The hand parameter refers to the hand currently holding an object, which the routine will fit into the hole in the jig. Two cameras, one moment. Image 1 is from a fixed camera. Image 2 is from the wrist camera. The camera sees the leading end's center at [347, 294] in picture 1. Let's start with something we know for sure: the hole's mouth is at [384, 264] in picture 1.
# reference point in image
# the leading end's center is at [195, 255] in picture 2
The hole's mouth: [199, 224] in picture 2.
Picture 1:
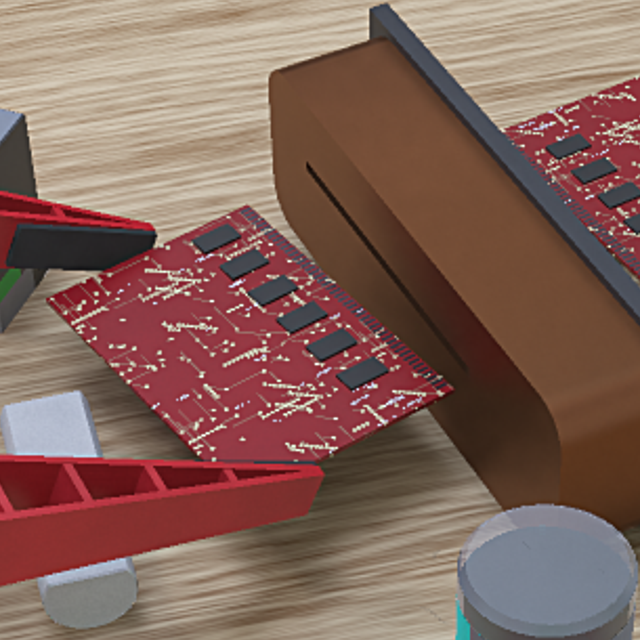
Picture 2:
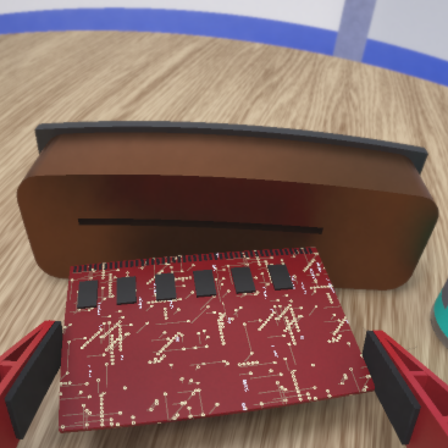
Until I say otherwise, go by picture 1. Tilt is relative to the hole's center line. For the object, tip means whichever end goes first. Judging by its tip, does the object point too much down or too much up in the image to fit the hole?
up
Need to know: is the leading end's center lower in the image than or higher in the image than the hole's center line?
lower
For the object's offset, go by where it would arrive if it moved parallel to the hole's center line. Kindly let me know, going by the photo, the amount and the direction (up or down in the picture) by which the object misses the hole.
Down, 4 mm
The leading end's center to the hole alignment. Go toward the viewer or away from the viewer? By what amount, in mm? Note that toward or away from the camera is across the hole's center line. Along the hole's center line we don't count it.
toward, 5 mm
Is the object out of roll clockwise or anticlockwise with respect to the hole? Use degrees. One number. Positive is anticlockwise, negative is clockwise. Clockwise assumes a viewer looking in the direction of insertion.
0
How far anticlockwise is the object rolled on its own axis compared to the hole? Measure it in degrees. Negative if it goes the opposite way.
0
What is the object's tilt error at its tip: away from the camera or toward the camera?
The tip is off by 7° away from the camera.
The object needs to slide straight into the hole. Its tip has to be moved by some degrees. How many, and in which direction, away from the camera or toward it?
7 degrees, toward the camera.
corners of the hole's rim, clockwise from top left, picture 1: [307, 162], [467, 366], [467, 375], [308, 172]
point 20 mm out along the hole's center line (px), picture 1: [318, 287]
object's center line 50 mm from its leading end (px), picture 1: [195, 369]
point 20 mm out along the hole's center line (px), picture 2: [195, 258]
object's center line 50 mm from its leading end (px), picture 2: [213, 364]
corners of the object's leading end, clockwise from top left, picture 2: [76, 265], [309, 246], [308, 249], [77, 268]
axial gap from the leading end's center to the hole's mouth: 11 mm
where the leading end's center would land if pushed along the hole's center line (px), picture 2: [197, 237]
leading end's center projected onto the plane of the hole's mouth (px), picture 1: [383, 282]
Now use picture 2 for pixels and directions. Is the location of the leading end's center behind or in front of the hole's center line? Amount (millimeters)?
behind, 7 mm
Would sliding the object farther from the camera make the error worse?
Yes
